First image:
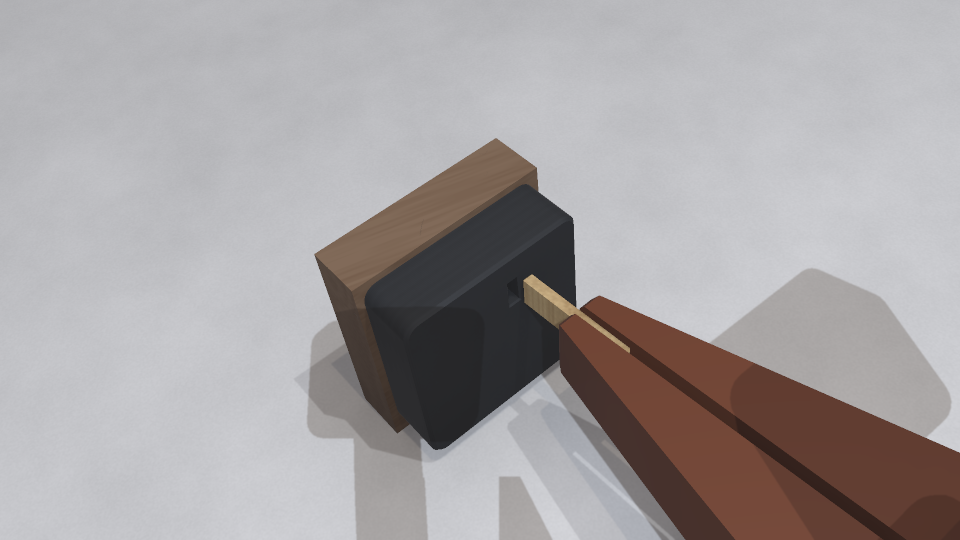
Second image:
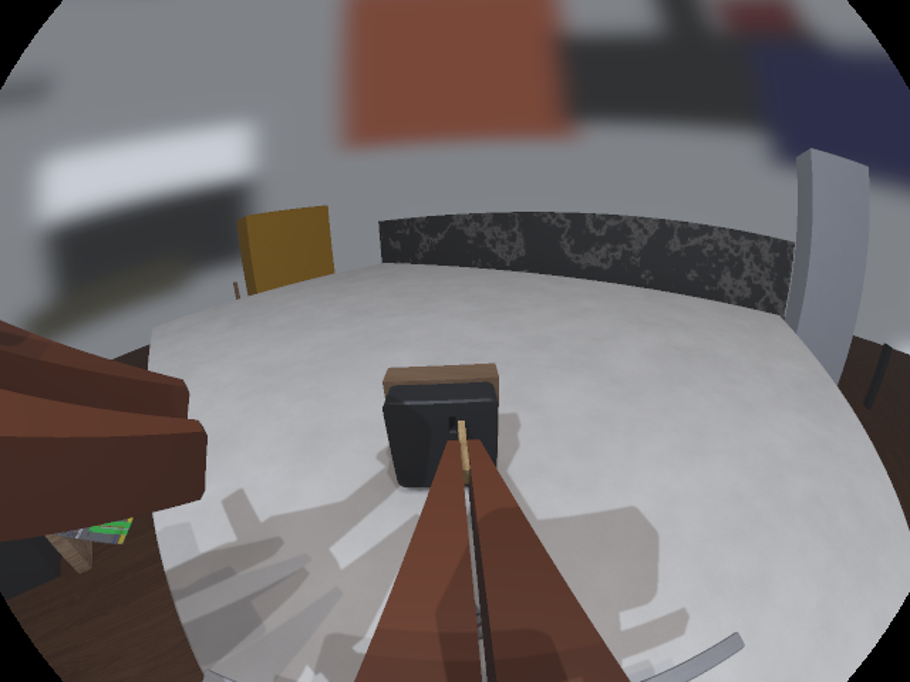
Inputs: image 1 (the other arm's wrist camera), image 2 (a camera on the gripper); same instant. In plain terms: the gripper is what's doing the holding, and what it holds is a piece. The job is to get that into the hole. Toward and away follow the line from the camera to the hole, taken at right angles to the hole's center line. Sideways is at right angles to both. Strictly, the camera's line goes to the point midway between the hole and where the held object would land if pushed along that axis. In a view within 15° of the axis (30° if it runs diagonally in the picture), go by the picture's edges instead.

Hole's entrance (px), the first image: (514, 291)
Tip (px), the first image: (527, 287)
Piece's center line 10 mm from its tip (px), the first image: (556, 310)
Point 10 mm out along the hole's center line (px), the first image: (542, 316)
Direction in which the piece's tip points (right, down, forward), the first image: [-0.67, -0.52, 0.54]
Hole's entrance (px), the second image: (452, 424)
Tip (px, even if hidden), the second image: (461, 427)
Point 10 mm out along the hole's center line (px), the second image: (452, 438)
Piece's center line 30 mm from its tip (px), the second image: (465, 473)
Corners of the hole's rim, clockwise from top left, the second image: (448, 417), (455, 417), (456, 431), (449, 432)
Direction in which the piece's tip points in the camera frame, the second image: [-0.04, -0.35, 0.93]
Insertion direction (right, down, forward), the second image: [0.00, -0.37, 0.93]
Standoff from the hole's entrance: 0 mm
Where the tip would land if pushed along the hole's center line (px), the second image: (461, 426)
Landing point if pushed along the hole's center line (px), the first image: (526, 287)
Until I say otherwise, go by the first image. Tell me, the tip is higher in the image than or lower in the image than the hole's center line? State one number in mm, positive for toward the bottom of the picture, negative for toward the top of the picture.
-3
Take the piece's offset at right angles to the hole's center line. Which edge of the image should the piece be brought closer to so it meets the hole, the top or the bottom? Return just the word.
bottom
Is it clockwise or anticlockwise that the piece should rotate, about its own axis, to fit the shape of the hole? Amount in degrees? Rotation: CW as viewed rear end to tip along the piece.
Anticlockwise, 3°
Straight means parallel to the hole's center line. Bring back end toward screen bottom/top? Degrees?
Toward screen bottom, 2°
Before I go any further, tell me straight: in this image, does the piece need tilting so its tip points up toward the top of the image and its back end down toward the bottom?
Yes
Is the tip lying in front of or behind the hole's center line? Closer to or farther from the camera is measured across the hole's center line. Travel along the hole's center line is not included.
Behind
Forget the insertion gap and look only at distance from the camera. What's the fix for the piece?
Move it toward the camera.
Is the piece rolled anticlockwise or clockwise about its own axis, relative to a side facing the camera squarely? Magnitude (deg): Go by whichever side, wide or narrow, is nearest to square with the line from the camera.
Clockwise, 30°
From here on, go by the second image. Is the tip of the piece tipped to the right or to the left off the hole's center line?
Left
